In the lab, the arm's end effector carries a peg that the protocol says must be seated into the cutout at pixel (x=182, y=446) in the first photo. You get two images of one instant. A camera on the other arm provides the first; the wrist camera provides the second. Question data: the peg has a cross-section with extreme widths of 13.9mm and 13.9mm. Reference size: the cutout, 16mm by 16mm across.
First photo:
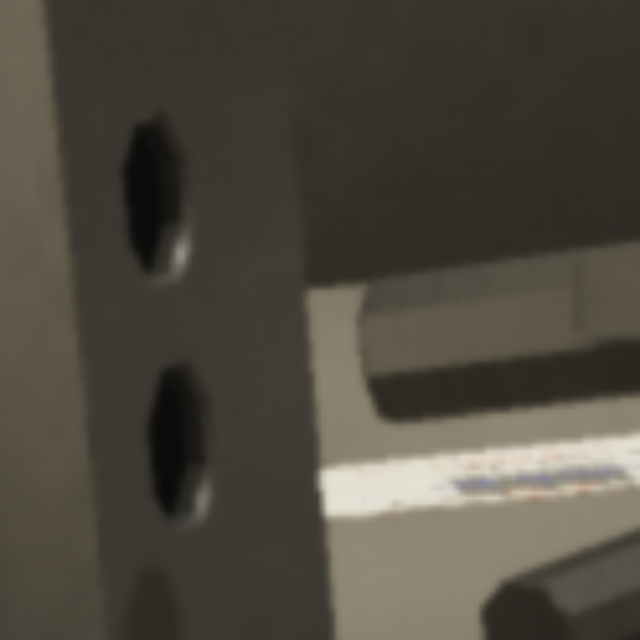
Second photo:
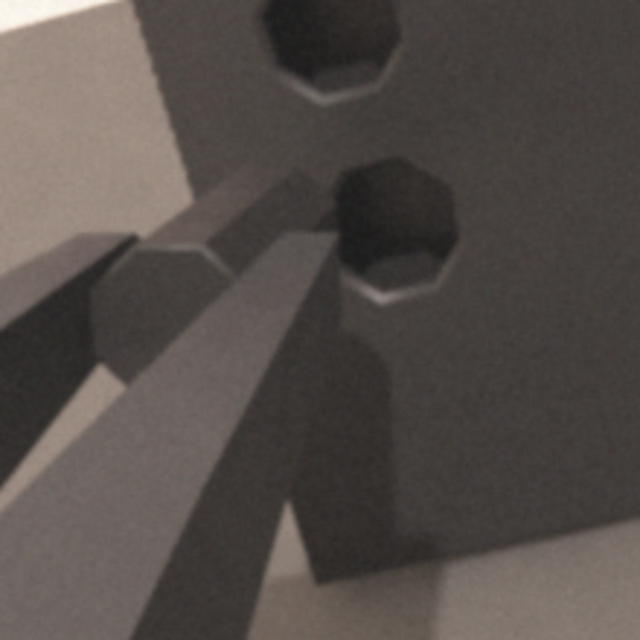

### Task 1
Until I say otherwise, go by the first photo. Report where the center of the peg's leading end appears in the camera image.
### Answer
(380, 353)
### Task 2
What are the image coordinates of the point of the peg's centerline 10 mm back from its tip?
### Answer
(479, 340)
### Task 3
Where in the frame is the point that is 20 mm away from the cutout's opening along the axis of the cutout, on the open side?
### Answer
(364, 441)
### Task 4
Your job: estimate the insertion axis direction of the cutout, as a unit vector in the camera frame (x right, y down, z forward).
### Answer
[-0.88, 0.02, 0.47]
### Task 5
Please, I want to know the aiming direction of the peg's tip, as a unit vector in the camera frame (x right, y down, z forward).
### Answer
[-0.89, 0.10, 0.45]
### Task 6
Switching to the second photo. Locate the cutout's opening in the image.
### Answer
(389, 230)
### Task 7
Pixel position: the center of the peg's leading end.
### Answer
(274, 228)
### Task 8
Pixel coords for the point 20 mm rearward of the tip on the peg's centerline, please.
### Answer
(223, 275)
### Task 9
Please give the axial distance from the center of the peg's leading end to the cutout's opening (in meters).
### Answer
0.0243
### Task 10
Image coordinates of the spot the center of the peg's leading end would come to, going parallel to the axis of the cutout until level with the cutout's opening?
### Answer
(325, 167)
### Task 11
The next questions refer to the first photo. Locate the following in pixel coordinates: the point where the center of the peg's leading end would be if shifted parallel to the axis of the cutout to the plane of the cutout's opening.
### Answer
(153, 364)
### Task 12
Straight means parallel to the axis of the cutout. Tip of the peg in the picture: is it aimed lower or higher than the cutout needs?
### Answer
lower
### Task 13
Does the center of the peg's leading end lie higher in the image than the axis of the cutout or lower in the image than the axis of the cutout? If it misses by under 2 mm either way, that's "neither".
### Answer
higher
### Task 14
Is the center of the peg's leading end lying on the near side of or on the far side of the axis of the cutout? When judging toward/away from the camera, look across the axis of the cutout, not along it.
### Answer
near side
